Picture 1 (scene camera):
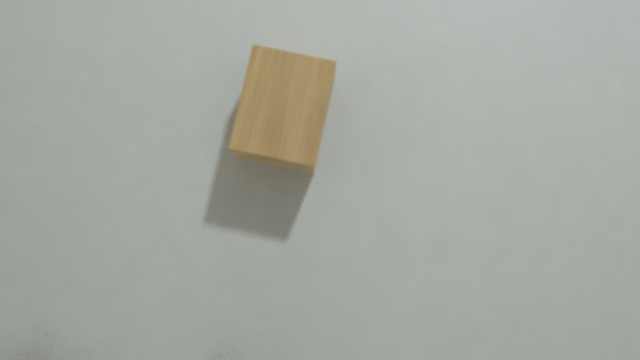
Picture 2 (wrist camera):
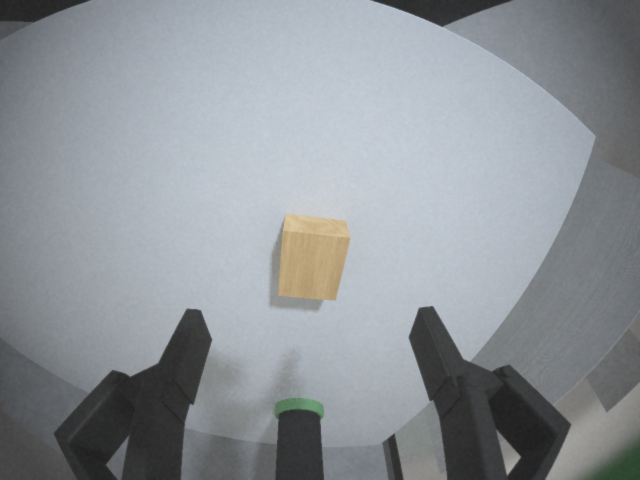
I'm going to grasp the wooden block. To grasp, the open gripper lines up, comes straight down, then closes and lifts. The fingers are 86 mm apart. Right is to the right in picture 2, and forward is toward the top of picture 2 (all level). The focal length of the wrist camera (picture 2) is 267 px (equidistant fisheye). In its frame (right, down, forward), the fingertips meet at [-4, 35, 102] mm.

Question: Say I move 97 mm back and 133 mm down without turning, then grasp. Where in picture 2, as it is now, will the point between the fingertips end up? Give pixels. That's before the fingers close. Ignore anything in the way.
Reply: [310, 292]

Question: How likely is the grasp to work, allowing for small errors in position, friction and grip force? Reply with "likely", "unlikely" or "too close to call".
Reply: unlikely
